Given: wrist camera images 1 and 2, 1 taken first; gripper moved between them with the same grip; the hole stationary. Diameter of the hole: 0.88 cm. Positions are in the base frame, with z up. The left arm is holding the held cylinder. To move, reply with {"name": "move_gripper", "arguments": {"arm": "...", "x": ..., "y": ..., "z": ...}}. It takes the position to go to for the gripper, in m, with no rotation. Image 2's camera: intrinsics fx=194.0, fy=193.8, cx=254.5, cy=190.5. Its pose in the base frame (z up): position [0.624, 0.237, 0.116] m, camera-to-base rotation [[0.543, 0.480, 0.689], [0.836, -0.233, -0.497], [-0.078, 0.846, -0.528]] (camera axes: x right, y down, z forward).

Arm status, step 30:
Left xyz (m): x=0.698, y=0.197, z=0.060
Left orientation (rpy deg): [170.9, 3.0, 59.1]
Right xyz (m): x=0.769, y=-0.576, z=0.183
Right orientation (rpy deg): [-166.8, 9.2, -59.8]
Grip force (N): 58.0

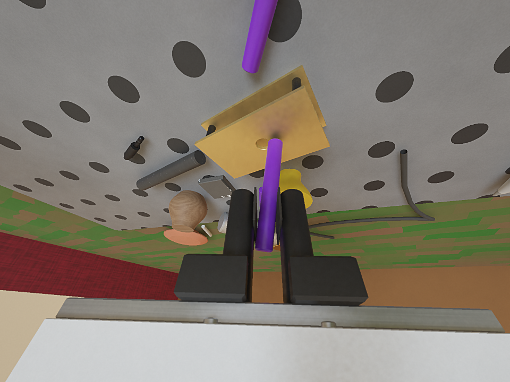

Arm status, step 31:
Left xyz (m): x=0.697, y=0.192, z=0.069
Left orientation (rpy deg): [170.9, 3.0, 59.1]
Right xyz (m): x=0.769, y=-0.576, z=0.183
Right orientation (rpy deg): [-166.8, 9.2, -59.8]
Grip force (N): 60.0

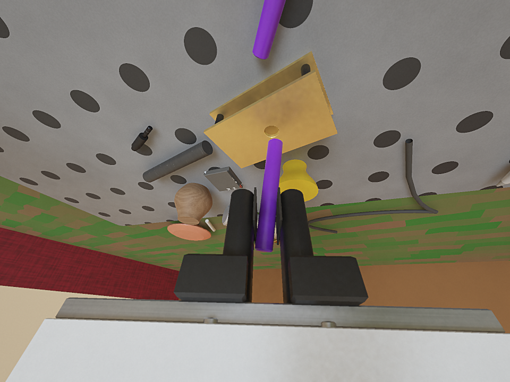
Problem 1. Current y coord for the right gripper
-0.576 m

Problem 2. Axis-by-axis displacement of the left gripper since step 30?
x=-0.001, y=-0.005, z=0.009
